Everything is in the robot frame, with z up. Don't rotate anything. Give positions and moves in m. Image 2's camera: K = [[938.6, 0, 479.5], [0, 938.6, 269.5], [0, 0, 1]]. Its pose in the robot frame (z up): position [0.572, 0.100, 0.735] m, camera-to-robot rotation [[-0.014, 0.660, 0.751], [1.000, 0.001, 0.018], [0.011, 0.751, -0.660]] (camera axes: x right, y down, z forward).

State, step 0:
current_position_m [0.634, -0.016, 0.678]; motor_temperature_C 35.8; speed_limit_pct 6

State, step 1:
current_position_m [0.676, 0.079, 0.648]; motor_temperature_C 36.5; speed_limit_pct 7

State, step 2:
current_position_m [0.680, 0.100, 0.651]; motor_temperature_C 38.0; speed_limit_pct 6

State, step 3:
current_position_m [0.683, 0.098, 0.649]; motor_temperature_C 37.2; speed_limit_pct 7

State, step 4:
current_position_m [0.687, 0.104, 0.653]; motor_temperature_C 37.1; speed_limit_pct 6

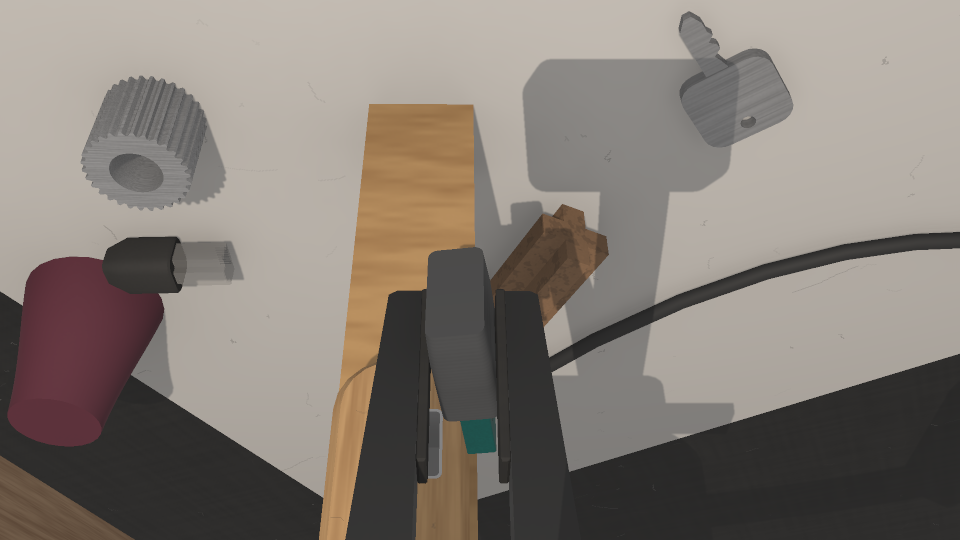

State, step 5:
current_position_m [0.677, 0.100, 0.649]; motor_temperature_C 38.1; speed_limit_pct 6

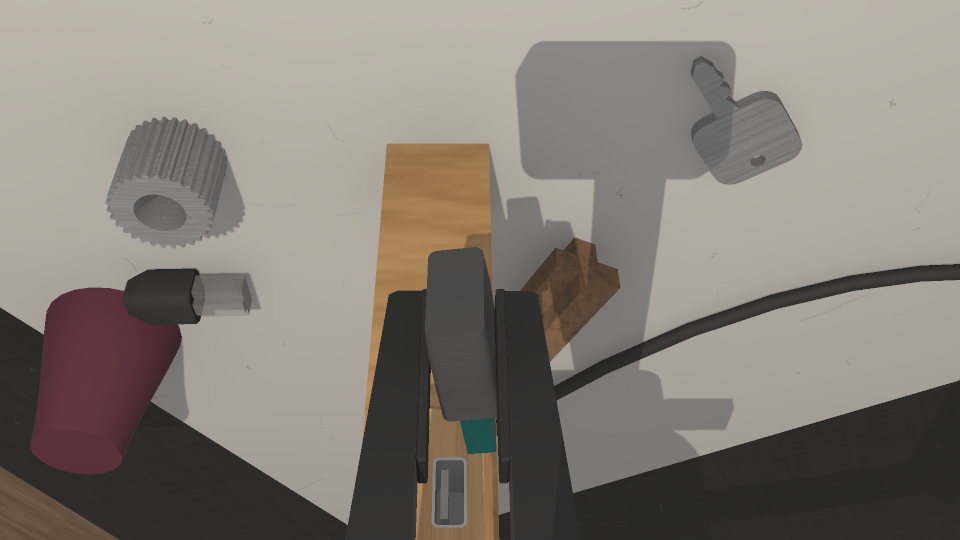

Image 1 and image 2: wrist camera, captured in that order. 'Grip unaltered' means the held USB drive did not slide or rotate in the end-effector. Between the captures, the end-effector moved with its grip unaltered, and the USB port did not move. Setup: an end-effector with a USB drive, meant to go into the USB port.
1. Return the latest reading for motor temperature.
38.1 C

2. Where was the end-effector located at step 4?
[0.687, 0.104, 0.653]

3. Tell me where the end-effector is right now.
[0.677, 0.100, 0.649]

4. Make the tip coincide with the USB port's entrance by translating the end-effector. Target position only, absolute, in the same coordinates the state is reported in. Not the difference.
[0.700, 0.095, 0.649]
